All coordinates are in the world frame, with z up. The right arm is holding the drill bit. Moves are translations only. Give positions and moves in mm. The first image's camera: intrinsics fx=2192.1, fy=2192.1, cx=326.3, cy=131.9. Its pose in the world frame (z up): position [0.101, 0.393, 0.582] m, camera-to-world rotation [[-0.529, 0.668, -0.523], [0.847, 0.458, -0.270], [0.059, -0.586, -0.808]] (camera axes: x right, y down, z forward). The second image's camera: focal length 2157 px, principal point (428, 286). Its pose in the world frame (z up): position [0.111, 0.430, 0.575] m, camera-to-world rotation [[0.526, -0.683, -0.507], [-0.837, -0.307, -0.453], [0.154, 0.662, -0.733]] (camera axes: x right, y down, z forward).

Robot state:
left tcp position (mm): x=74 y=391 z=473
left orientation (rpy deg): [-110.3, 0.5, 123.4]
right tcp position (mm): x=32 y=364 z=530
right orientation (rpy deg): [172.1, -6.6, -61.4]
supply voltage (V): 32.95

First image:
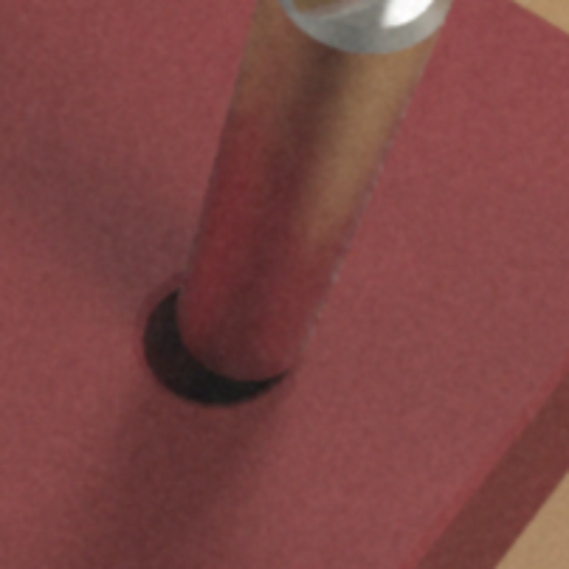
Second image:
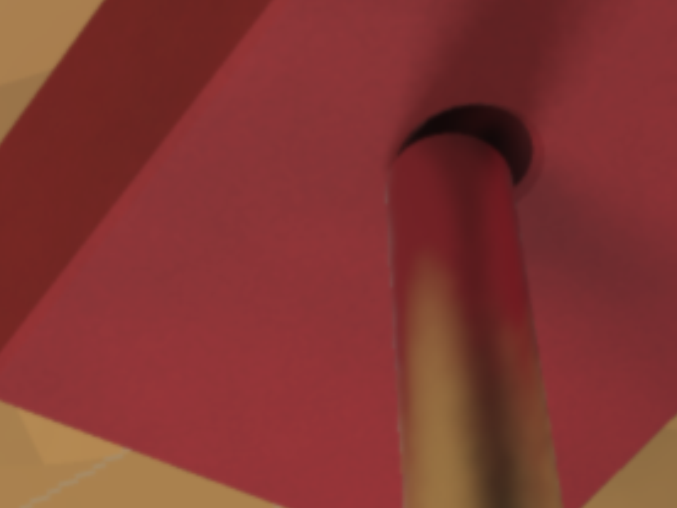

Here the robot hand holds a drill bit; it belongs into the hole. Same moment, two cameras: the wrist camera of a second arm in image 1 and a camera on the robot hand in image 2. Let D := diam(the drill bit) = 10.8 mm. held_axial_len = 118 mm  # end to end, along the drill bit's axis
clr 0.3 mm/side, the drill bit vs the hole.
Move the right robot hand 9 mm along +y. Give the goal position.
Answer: x=32 y=373 z=530

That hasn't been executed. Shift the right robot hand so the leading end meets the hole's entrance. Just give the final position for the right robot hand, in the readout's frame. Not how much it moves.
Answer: x=33 y=362 z=528

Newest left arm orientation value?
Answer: [-110.3, 0.5, 123.4]
